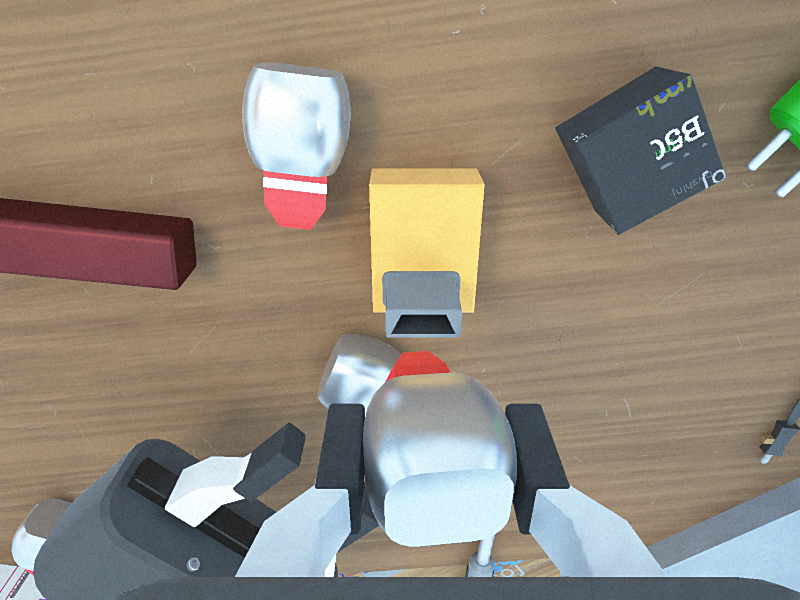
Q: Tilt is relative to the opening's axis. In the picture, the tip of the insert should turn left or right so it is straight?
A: right
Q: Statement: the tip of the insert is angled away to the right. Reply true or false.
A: false
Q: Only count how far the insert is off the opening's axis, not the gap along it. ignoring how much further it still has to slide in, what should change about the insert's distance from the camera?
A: make it farther
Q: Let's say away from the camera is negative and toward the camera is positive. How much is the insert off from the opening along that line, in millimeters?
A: +2.9 mm
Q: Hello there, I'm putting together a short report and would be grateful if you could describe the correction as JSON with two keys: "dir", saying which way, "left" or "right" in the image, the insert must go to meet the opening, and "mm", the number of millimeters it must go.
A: {"dir": "right", "mm": 3.6}
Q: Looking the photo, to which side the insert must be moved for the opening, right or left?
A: Right
